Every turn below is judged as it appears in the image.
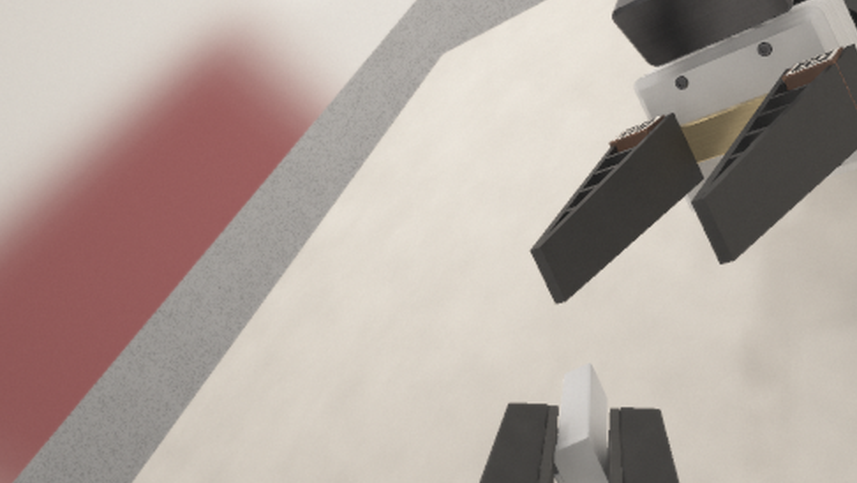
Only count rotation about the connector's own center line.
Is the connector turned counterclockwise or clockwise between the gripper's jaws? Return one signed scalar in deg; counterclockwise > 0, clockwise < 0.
27
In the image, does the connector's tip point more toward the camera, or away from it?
away
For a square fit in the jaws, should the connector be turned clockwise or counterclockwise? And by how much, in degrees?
clockwise, 27°
